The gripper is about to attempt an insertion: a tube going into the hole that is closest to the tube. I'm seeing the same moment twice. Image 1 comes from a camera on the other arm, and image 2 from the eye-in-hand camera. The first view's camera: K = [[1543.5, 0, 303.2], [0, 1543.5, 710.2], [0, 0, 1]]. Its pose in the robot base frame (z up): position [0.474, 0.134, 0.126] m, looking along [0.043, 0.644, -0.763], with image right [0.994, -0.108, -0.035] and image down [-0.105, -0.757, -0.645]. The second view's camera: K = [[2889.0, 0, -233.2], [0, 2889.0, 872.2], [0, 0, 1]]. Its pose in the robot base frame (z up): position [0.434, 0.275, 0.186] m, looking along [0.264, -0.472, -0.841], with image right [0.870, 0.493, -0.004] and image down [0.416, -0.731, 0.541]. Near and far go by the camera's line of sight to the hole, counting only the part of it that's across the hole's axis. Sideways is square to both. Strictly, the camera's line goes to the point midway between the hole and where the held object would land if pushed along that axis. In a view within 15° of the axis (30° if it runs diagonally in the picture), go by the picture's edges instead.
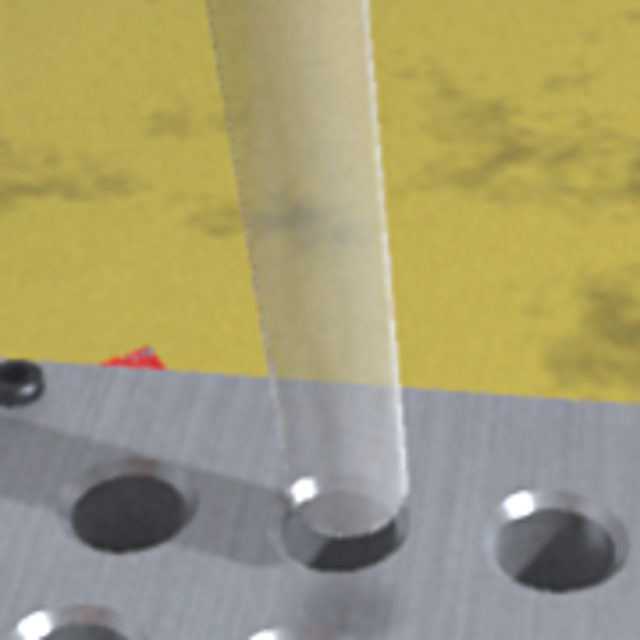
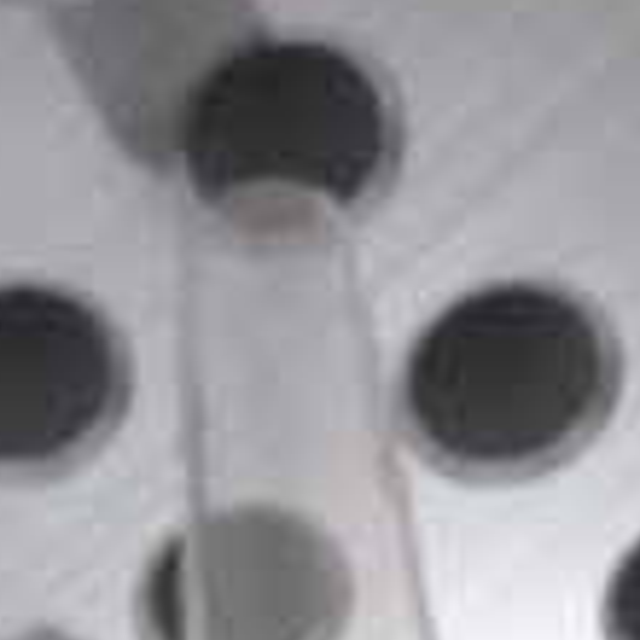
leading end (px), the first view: (349, 497)
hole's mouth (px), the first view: (337, 522)
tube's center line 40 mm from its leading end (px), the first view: (298, 89)
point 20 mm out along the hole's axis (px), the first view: (333, 348)
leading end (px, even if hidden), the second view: (266, 264)
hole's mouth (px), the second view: (286, 145)
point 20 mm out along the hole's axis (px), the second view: (344, 274)
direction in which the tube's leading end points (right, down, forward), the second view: [0.10, -0.54, 0.83]
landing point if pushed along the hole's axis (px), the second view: (249, 219)
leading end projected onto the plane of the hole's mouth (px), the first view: (350, 555)
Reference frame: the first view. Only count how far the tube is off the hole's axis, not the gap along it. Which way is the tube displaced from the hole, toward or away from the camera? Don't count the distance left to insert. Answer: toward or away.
toward
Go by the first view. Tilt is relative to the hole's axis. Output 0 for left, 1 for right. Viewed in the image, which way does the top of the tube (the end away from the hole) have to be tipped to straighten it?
1
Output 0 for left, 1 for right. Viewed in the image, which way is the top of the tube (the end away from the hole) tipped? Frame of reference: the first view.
0
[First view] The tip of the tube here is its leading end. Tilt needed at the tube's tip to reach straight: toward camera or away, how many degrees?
Toward, 4°
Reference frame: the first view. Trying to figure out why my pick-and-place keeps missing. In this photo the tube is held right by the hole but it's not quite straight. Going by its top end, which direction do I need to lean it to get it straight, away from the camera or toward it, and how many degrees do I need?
Away from the camera, 4°
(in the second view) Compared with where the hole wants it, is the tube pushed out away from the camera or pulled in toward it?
Pushed out
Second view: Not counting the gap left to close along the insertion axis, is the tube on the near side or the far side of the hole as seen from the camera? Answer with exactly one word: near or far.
far
